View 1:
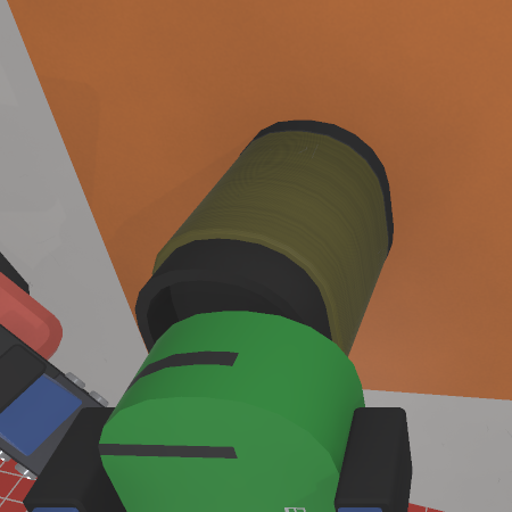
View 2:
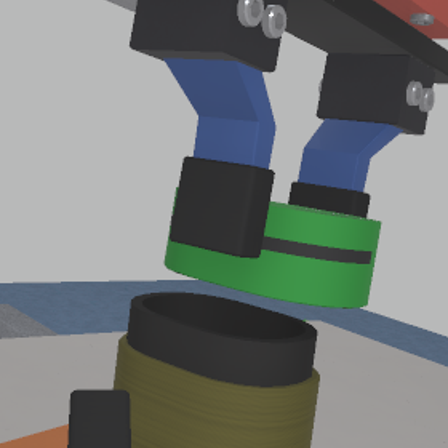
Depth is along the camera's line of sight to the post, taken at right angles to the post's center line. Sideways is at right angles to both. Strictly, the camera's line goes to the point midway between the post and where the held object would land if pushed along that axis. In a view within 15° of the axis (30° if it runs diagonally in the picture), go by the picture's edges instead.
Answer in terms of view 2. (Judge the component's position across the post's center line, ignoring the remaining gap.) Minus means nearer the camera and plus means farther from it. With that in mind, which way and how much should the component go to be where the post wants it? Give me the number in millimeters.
-5 mm

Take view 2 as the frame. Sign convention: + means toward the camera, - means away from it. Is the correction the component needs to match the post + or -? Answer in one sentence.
The correction is +.

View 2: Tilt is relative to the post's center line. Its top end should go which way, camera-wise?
Toward the camera.

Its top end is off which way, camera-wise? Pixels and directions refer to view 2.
Away from the camera.

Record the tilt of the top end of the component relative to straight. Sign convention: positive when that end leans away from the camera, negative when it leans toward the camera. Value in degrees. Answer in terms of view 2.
3°

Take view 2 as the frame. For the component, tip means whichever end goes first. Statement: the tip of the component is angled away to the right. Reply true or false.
false

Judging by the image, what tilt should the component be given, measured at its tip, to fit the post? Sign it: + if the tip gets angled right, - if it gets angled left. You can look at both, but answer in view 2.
2°

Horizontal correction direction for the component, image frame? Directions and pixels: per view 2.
left
